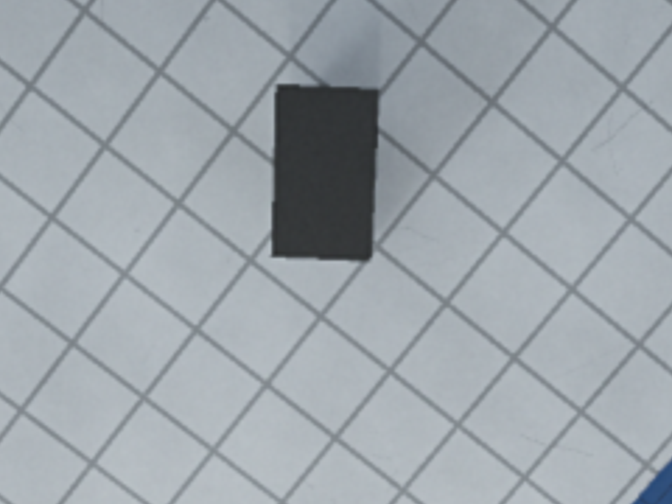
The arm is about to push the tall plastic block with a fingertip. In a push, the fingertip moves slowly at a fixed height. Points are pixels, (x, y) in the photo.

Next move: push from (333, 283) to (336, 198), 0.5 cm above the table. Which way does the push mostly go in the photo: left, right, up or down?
up

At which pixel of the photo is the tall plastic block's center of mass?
(331, 173)

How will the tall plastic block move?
It slides along with almost no turn.
